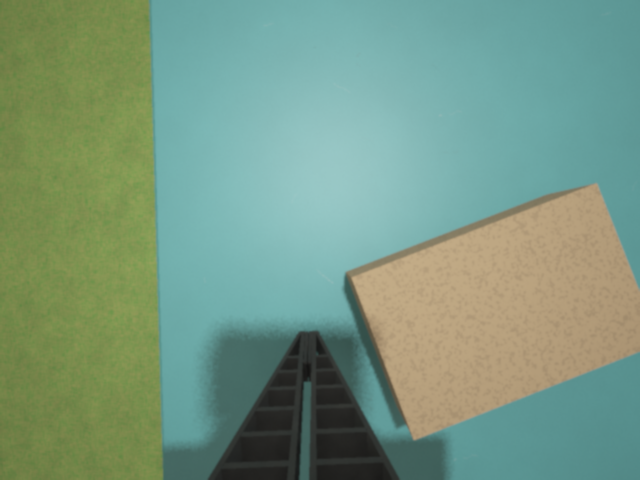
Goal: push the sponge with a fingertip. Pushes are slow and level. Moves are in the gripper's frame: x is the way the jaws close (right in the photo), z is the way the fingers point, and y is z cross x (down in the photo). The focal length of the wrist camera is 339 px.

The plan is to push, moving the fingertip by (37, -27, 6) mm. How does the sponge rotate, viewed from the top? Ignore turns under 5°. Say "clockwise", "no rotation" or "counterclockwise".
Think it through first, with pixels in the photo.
The push goes from (308, 339) to (385, 277).
In the photo, it goes mostly right.
The center of mass is at (487, 304). Projected to the push's height, it's at (478, 301).
The push's line passes above the center of mass.
Pushing right, above the center of mass, turns it clockwise.
Answer: clockwise
